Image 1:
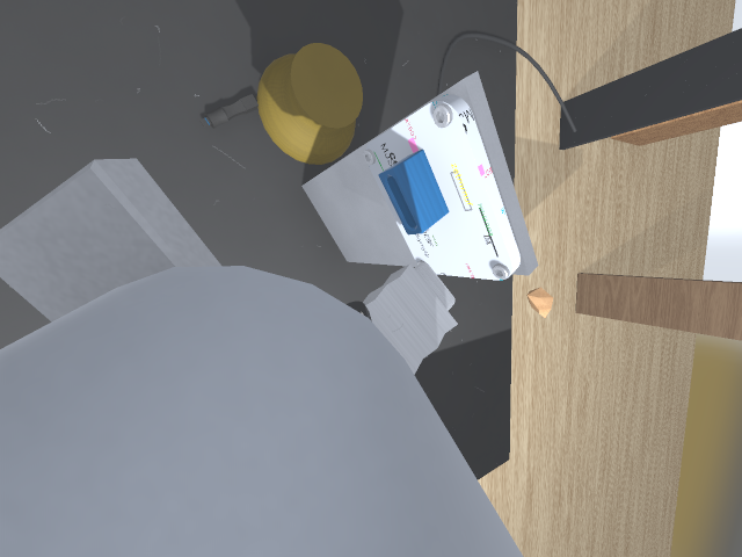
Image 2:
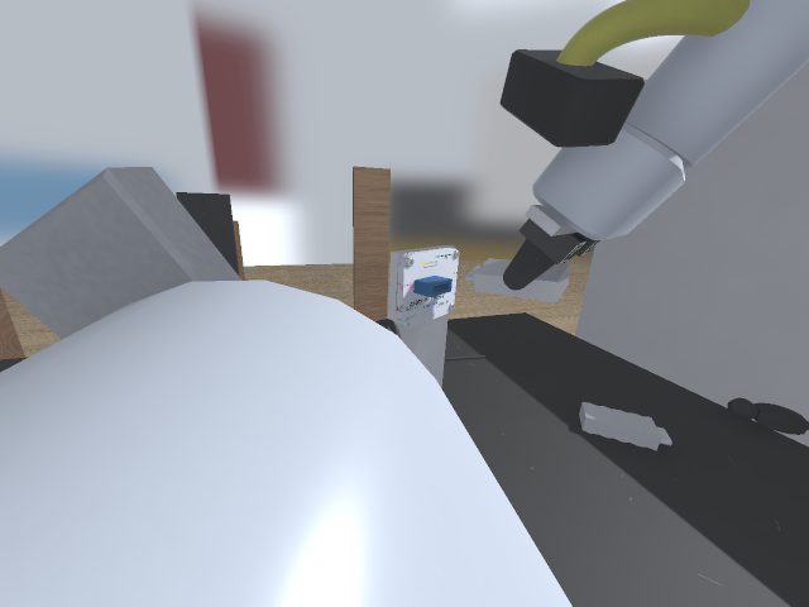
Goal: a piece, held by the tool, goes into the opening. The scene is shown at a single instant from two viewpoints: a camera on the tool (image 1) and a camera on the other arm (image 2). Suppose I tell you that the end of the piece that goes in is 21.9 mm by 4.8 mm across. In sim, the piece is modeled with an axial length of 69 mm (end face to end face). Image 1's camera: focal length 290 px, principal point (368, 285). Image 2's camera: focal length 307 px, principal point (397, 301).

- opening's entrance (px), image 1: (400, 204)
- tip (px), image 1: (438, 282)
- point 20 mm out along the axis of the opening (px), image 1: (363, 230)
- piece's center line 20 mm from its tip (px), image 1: (407, 313)
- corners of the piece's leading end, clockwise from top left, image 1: (419, 264), (425, 261), (457, 300), (449, 302)
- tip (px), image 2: (471, 273)
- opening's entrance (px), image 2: (441, 287)
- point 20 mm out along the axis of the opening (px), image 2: (464, 293)
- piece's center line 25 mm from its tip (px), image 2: (500, 276)
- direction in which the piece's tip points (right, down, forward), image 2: [-0.74, -0.15, 0.66]
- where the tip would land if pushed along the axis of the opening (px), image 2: (465, 272)
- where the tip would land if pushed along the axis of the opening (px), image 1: (446, 274)
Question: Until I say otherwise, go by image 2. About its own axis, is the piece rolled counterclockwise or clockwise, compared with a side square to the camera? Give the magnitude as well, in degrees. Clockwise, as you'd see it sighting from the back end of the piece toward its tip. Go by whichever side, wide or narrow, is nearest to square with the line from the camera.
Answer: 29° counterclockwise
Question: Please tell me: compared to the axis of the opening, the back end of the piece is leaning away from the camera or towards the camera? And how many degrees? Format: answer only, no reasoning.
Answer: 1° towards
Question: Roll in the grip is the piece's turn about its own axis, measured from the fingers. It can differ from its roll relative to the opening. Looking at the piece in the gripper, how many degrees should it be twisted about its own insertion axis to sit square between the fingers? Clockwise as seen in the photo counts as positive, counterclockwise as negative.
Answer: 19°
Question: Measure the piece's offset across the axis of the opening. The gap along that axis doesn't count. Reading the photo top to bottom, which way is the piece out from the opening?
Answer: Toward the top
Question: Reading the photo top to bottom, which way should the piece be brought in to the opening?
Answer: Toward the bottom
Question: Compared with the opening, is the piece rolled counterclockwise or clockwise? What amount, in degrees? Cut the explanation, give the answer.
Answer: 19° counterclockwise
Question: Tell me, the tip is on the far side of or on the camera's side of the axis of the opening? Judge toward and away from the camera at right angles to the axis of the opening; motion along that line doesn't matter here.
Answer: far side
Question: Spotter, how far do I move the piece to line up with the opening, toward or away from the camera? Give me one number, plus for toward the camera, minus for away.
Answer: +30 mm
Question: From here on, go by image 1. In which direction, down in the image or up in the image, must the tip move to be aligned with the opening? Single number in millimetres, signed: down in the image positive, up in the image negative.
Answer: -34
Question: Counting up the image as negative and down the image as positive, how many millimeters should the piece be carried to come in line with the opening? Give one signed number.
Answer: -34 mm
